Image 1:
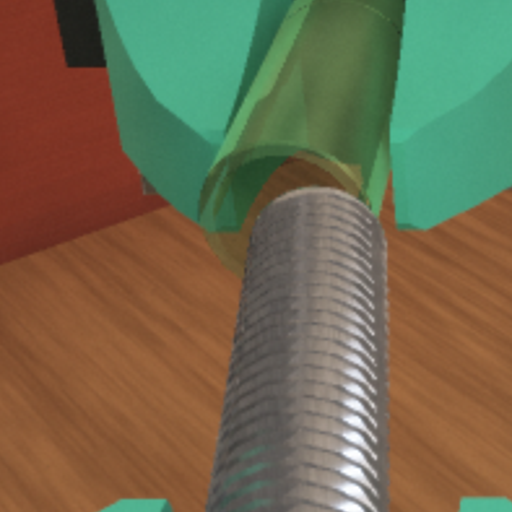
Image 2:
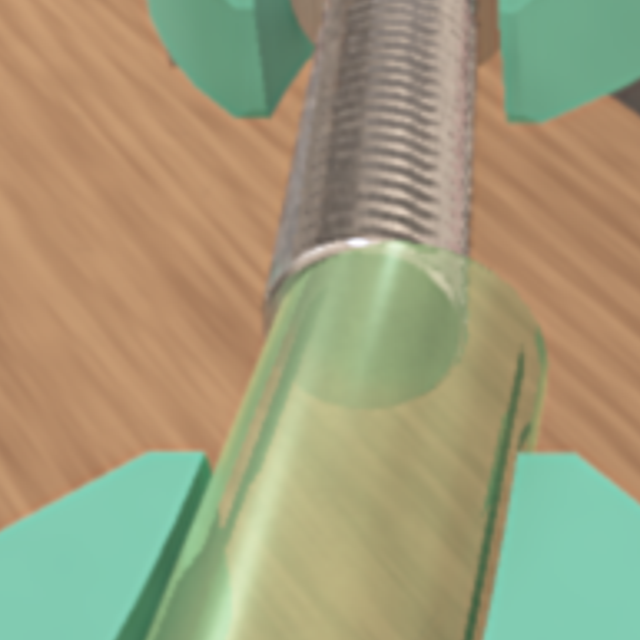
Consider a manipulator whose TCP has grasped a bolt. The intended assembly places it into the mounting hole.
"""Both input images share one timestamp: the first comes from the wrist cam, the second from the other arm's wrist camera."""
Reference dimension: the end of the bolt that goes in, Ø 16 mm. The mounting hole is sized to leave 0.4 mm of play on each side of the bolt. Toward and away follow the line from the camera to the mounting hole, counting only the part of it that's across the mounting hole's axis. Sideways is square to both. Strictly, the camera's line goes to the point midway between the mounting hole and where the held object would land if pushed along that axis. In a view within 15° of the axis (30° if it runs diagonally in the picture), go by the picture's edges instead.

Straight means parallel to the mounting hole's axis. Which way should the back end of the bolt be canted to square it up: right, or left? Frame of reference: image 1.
It should be canted left.
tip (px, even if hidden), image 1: (318, 245)
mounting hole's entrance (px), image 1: (286, 221)
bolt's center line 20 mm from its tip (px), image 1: (312, 334)
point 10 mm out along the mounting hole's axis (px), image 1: (271, 261)
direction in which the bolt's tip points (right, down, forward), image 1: [-0.13, -0.53, 0.84]
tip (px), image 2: (363, 332)
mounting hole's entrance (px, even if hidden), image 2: (411, 356)
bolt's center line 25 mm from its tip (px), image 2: (383, 175)
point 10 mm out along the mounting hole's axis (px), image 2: (431, 285)
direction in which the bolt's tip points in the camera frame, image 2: [0.09, 0.52, -0.85]
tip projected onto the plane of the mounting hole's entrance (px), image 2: (353, 365)
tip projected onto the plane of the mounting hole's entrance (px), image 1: (324, 227)
